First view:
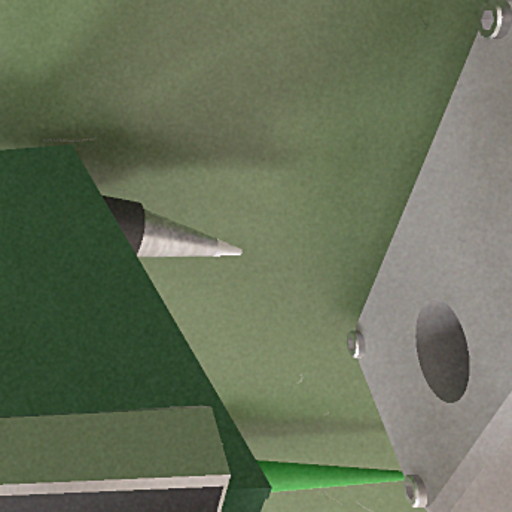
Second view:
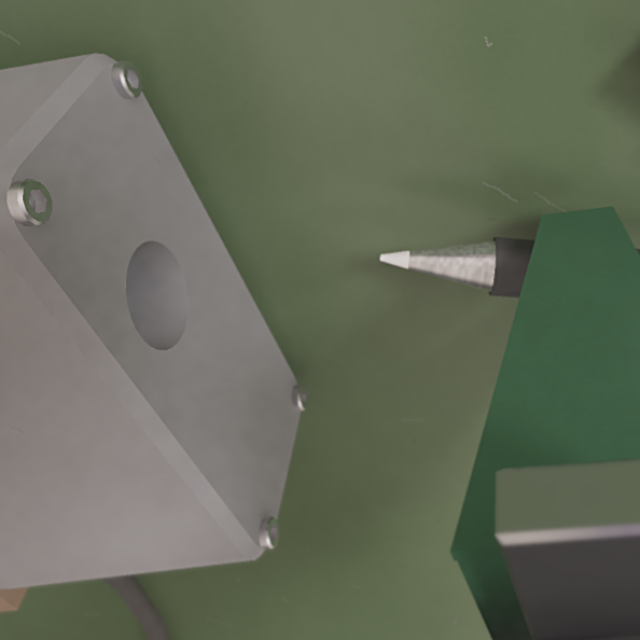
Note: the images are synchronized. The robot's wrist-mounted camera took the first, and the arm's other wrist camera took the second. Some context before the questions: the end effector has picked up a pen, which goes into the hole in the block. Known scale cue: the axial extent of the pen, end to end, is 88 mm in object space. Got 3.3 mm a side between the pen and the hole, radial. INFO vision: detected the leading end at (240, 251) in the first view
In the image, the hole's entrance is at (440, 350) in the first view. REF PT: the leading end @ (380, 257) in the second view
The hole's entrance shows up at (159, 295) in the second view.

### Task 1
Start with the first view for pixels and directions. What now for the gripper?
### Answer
Tilt the pen's back end 10.9° toward the bottom of the picture and 13.6° to the far side, pivoting on its leading end. Move the pen 1.79 cm toward the bottom of the picture. Then slide it straight in.
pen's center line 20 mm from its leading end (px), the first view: (134, 232)
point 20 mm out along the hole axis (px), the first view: (319, 352)
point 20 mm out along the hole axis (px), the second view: (280, 277)
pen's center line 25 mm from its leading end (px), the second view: (517, 268)
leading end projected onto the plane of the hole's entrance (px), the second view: (212, 282)
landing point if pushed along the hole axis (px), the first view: (426, 246)
